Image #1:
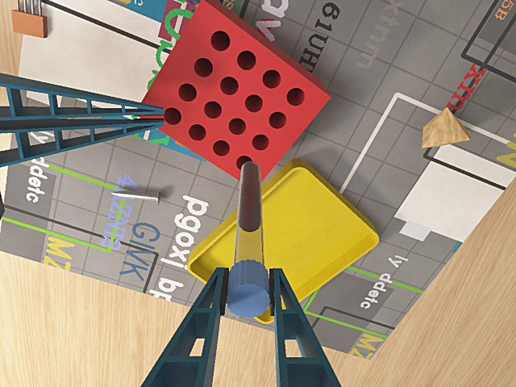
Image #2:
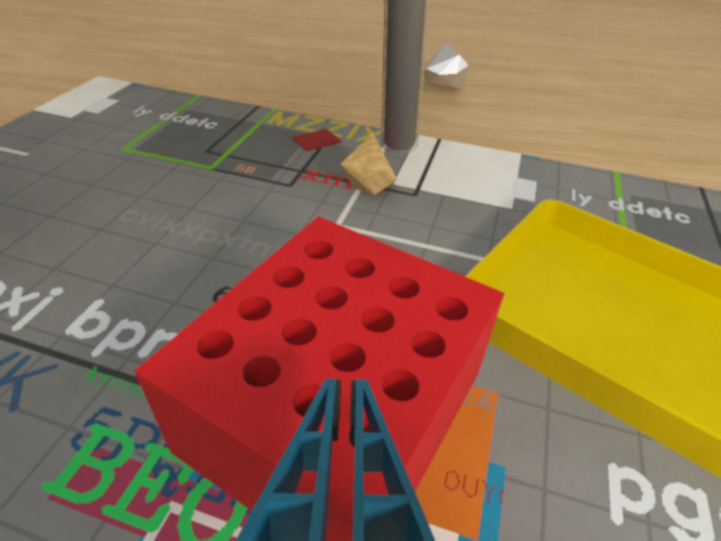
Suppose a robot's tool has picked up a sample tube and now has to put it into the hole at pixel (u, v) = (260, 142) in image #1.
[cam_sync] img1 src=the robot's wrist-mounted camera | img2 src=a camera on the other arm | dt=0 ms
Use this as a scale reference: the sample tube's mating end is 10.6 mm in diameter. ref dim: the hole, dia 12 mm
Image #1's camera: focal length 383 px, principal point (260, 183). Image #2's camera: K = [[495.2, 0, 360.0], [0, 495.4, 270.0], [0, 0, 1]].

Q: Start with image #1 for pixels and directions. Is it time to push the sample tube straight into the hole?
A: Not yet. Swing the sample tube's rear end 3° away from the camera, pivoting on its leading end. Shift the sample tube 5 mm right and 8 mm away from the camera. Then push it straight in.
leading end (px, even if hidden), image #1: (250, 169)
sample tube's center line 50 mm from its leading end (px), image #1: (249, 214)
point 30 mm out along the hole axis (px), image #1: (260, 159)
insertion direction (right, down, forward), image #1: [0.00, -0.46, 0.89]
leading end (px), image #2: (399, 146)
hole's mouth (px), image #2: (403, 287)
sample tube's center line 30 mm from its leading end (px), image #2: (405, 34)
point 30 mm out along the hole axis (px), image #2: (412, 223)
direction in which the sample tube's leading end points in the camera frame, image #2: [0.01, 0.75, 0.66]
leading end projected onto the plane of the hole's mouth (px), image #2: (384, 297)
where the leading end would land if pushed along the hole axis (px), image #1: (253, 131)
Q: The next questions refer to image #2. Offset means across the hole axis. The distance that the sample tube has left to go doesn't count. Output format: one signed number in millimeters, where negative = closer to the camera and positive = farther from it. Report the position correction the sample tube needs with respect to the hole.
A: 7
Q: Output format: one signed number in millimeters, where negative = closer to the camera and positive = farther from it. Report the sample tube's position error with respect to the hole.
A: -7
